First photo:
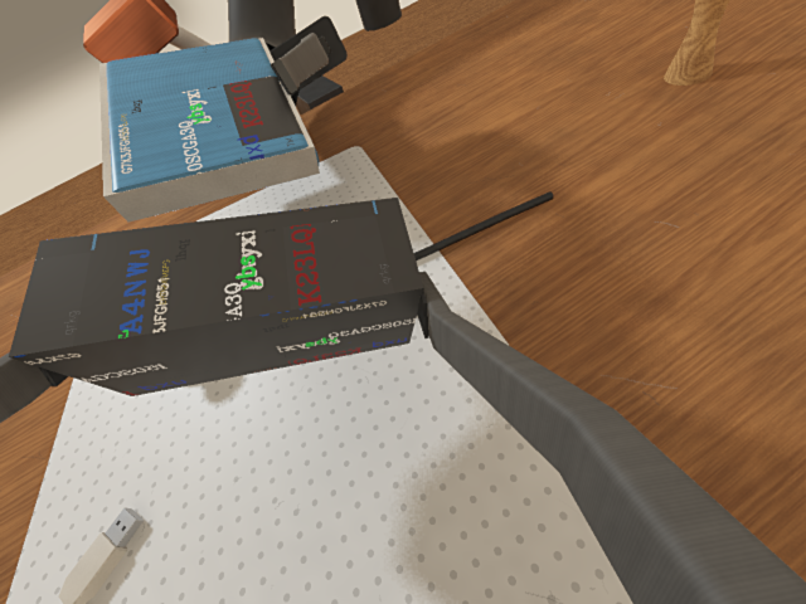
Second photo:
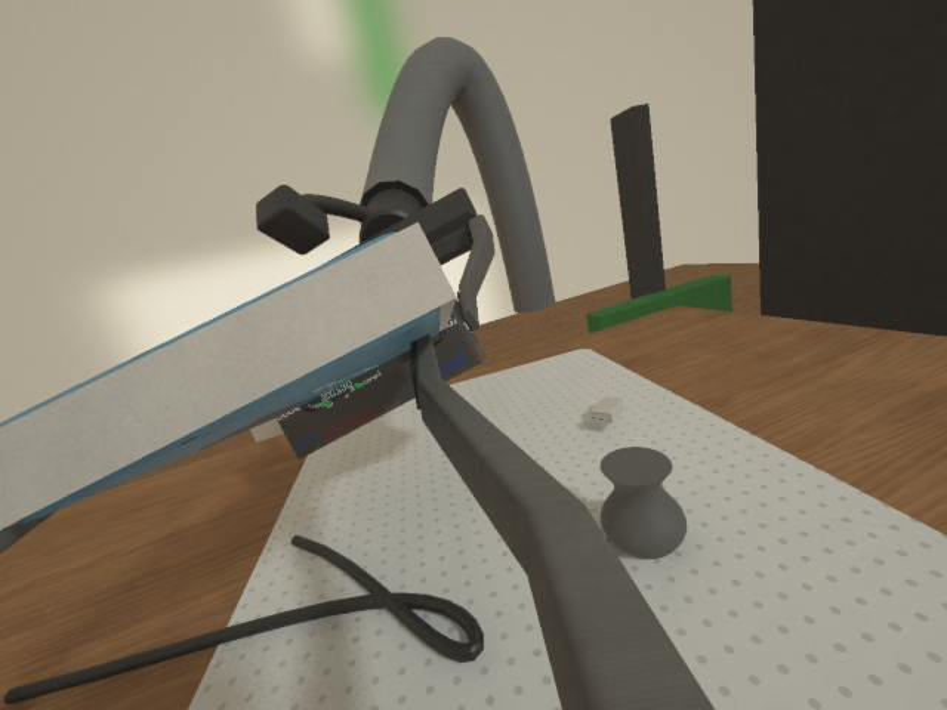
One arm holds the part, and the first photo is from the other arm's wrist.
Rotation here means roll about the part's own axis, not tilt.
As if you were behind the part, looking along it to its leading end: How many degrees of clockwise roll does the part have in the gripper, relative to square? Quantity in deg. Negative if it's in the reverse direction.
-20

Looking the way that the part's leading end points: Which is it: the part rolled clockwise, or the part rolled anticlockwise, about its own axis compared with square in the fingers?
anticlockwise
